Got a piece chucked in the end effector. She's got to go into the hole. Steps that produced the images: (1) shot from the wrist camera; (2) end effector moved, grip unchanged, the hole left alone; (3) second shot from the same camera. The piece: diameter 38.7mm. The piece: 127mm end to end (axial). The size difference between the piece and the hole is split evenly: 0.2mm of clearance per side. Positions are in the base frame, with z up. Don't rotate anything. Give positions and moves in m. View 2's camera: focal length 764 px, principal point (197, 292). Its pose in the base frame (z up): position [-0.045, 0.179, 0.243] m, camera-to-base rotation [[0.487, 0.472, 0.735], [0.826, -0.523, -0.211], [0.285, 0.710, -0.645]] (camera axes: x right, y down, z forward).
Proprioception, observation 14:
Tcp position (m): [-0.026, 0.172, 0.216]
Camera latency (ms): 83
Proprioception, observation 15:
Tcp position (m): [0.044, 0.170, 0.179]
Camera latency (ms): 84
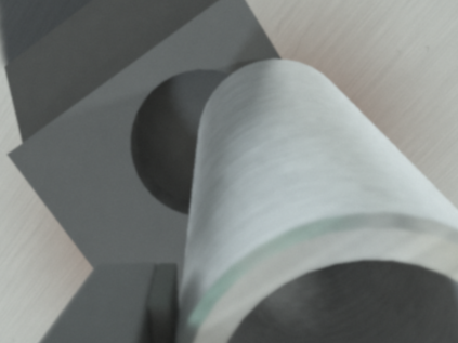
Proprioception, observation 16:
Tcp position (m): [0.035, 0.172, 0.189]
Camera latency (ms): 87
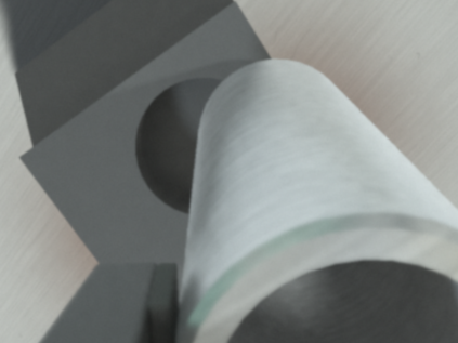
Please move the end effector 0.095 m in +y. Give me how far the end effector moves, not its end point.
[0.000, 0.095, 0.000]
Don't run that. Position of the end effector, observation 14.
[-0.026, 0.172, 0.216]
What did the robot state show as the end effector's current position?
[0.035, 0.172, 0.189]
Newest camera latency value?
87 ms
